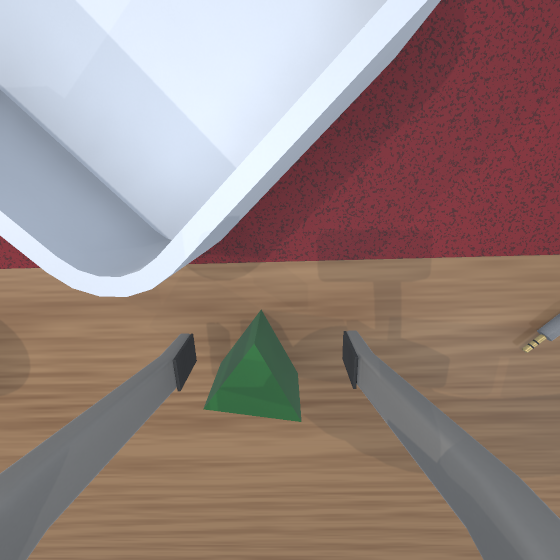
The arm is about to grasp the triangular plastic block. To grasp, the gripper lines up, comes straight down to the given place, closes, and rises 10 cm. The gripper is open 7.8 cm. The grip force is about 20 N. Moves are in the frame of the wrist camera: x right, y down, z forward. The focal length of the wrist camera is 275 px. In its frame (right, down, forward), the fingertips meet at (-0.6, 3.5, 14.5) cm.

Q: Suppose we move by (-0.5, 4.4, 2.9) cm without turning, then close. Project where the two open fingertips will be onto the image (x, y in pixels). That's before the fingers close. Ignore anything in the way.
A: (201, 406) and (324, 404)

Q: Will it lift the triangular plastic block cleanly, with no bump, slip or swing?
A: No
